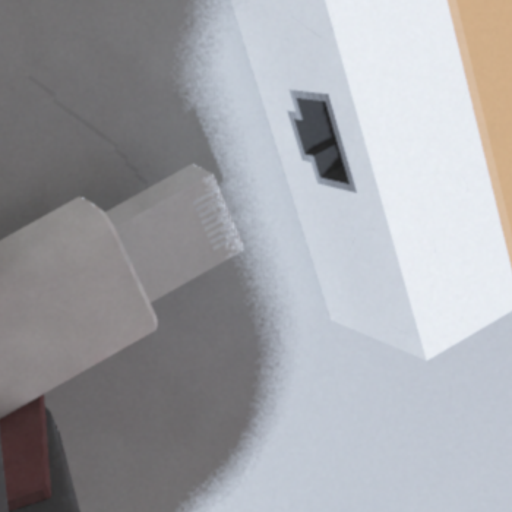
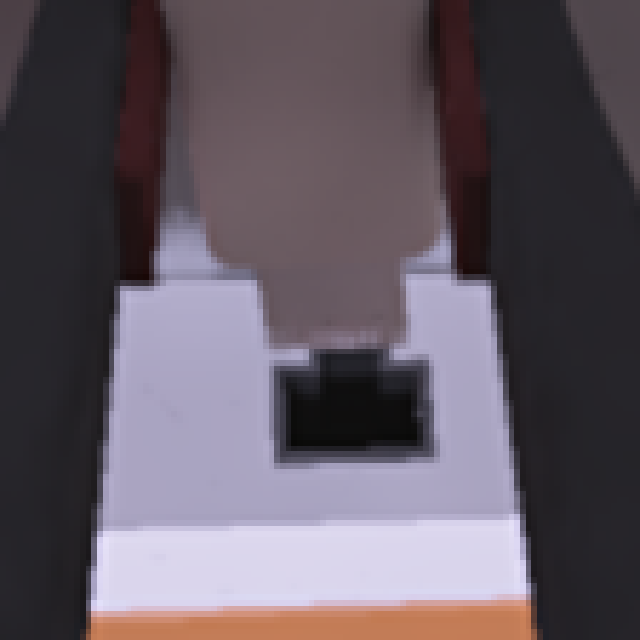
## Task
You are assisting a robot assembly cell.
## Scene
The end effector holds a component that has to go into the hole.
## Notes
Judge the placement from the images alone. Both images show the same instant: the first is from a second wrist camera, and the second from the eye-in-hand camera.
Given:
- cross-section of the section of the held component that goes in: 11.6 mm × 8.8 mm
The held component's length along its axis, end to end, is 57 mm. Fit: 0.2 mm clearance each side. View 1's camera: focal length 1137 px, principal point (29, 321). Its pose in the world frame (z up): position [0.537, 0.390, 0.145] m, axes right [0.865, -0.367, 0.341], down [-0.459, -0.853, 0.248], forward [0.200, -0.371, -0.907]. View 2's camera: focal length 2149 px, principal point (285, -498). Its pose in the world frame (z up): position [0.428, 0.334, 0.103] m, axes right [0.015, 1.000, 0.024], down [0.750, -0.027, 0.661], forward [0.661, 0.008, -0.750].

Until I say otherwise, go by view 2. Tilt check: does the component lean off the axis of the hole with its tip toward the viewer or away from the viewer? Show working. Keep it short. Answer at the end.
Tip at (338, 314)
30 mm back along its center line: (308, 74)
If it were straight, that would be at (338, 110)
The difference has a component of 37.5 px away from the viewer
At about 11.65 px/mm, that's 37.5 / 11.65 = 3.2 mm
Its back end leans asin(3.2 / 30) = 6° that way, so its tip points toward the viewer
=> toward

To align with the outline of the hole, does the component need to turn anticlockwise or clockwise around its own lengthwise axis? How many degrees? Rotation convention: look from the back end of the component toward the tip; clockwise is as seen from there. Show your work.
Across its tip, its midline runs from (268, 318) to (408, 310)
Matched to the hole, that would run from (268, 319) to (408, 309)
So it's rolled about 1° clockwise
=> anticlockwise, 1°

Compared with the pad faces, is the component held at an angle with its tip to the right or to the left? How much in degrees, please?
right, 4°

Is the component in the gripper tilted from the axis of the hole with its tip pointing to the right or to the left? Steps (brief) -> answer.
Tip at (338, 314)
30 mm back along its center line: (308, 74)
If it were straight, that would be at (338, 110)
The difference has a component of 31.5 px to the left
At about 13.44 px/mm, that's 31.5 / 13.44 = 2.3 mm
Its back end leans asin(2.3 / 30) = 4° that way, so its tip points to the right
=> right
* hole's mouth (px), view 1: (322, 140)
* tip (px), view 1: (219, 205)
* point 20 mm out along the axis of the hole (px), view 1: (198, 205)
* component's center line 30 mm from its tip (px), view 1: (21, 317)
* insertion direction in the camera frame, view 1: [0.87, -0.46, 0.20]
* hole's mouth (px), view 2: (352, 411)
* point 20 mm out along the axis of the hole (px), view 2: (354, 296)
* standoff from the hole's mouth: 17.3 mm
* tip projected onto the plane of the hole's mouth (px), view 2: (338, 412)
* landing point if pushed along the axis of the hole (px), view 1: (325, 149)

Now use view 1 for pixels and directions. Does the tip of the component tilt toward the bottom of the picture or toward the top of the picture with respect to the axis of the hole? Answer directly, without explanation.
up

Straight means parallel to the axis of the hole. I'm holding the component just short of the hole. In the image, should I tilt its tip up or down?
Down
